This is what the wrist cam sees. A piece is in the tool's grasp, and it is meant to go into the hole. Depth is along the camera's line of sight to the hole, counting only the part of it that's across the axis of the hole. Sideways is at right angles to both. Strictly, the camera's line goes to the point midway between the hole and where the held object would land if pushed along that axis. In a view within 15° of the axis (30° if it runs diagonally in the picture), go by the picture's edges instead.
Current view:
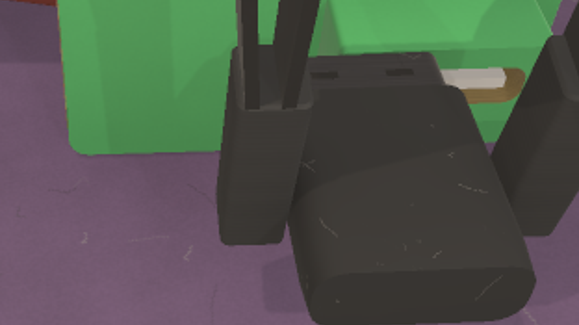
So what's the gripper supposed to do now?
Move the piece 13.4 mm right and 11.2 mm away from the camera. Then push it straight in.
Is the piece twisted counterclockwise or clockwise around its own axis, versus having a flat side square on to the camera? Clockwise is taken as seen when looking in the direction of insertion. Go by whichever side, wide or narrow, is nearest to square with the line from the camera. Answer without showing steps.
Clockwise
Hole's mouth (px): [441, 87]
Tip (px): [352, 71]
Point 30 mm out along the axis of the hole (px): [483, 206]
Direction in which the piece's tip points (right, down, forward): [-0.03, -0.77, 0.64]
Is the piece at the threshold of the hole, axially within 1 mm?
Yes
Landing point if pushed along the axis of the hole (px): [351, 68]
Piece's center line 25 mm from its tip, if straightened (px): [378, 169]
